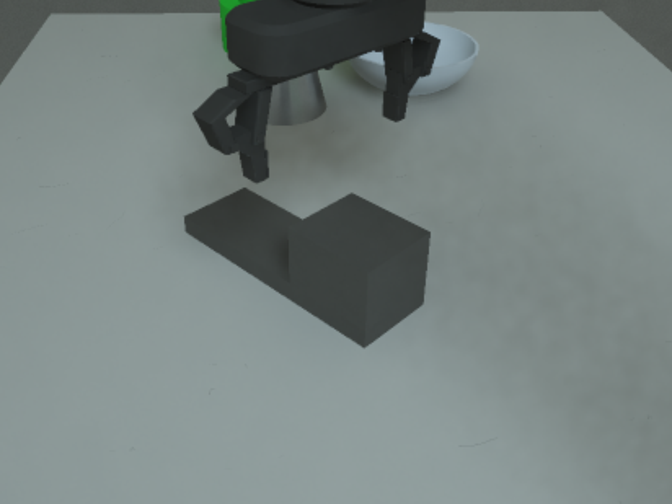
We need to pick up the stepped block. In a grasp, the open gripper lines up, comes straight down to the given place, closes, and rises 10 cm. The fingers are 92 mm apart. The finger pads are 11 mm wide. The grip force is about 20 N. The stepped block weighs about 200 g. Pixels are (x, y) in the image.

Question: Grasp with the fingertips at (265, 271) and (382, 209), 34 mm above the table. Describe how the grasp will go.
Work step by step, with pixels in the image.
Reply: Way in: clear.
The fingers overlap it by 17 mm from their tips.
Width at the pads: 51 mm
Once gripped, the pads press on it head-on.
Weight: about 200 g
Center of mass: (328, 258), 4 mm horizontally from the middle of where it's gripped
The pads can hold that.
Answer: It's held firmly, and lifts cleanly.
